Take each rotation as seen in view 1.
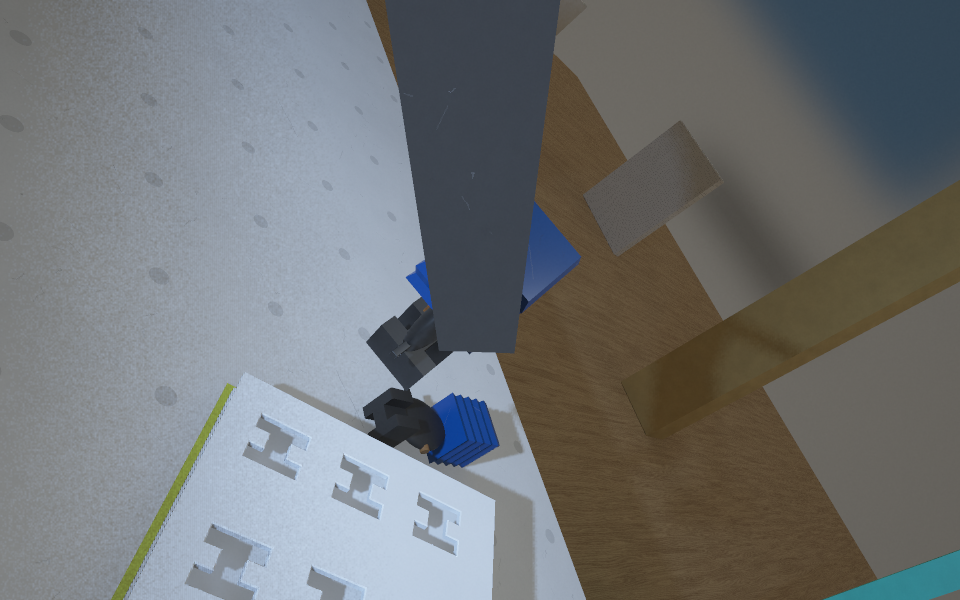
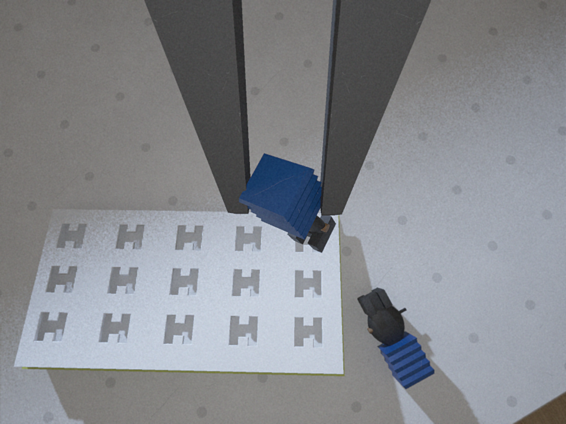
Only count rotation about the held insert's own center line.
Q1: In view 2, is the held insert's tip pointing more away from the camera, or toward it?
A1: Away
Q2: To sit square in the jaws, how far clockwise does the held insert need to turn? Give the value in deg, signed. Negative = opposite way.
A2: -27.7
